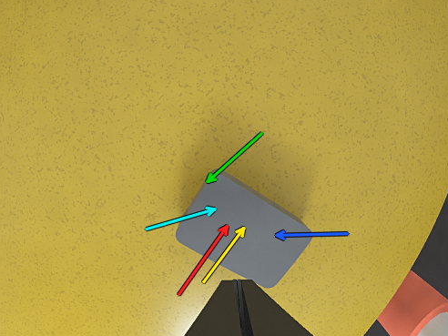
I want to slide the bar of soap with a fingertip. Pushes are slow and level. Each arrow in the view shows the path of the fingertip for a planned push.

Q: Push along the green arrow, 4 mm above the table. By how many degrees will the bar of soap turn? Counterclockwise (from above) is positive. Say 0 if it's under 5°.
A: 33
